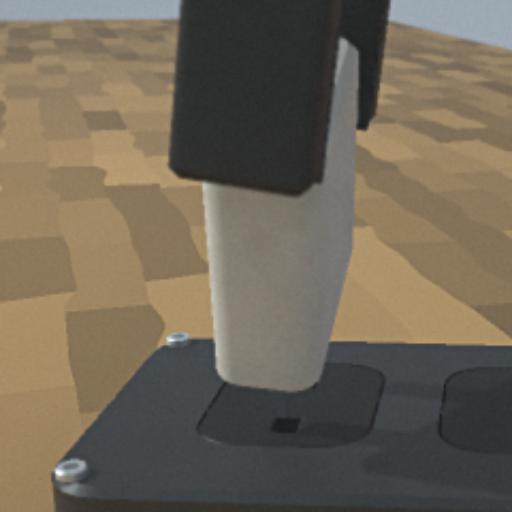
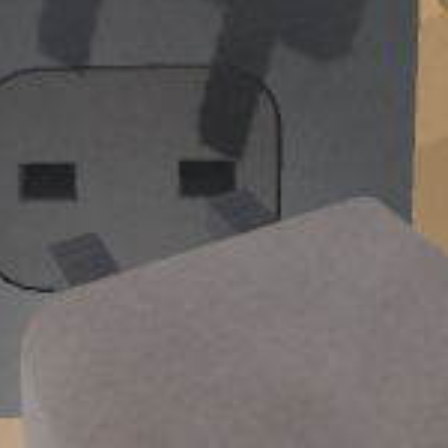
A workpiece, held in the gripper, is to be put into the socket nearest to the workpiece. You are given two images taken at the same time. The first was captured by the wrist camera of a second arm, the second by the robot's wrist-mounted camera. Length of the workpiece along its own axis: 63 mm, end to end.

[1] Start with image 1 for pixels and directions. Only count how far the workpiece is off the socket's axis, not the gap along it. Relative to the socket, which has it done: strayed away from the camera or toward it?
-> toward

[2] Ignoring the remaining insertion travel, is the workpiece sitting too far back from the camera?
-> No.

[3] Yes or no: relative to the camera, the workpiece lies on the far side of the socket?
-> No

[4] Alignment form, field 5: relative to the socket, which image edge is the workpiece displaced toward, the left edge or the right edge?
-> Left edge

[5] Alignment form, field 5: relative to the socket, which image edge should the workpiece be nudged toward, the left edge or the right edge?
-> Right edge

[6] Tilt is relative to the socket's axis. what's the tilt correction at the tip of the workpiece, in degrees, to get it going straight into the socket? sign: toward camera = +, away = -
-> +23.4°

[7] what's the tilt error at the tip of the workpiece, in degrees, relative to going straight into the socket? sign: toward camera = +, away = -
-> -23.4°
